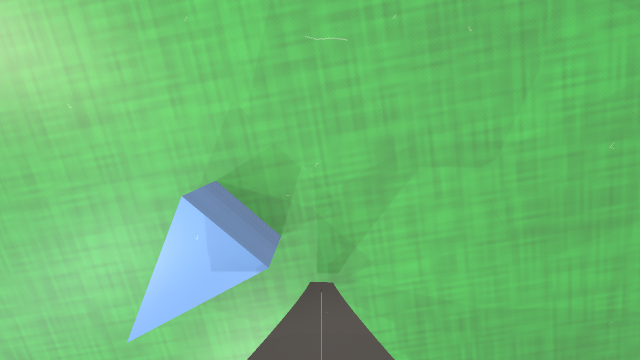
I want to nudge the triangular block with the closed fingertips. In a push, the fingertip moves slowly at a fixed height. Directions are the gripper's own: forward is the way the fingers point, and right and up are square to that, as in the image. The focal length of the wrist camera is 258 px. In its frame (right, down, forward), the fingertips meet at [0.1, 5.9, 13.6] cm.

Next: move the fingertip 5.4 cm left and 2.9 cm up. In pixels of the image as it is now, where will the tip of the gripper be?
[214, 238]

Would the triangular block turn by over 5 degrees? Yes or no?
Yes
